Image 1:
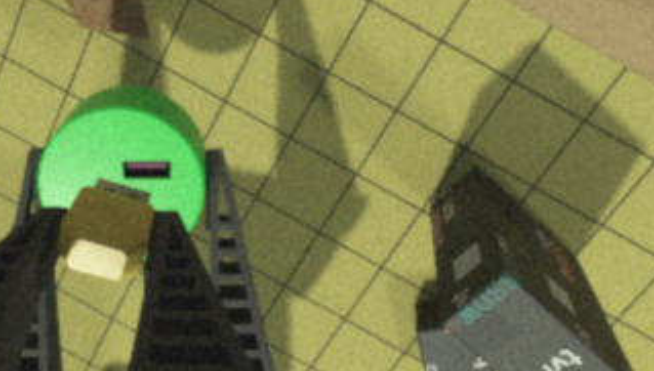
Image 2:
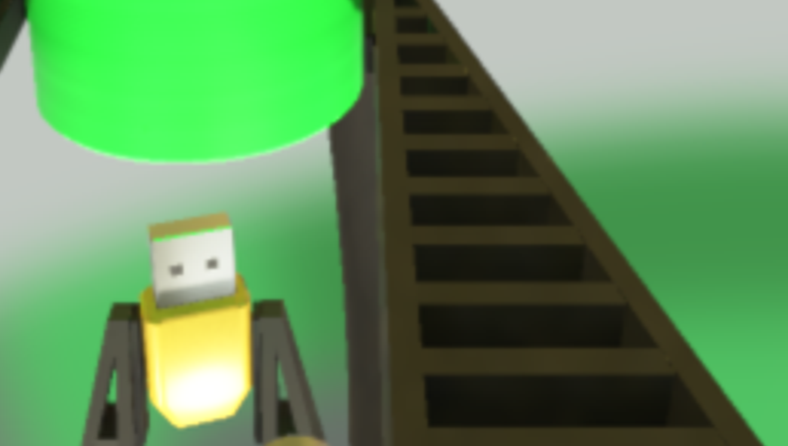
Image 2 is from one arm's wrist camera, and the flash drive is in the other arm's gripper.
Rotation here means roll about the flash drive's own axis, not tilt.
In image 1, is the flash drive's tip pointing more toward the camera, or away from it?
Away

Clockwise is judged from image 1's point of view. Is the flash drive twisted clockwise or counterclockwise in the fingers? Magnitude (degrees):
Clockwise, 15°

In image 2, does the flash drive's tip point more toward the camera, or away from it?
Toward

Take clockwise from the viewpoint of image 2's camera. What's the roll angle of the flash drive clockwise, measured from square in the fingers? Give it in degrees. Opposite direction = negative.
-15
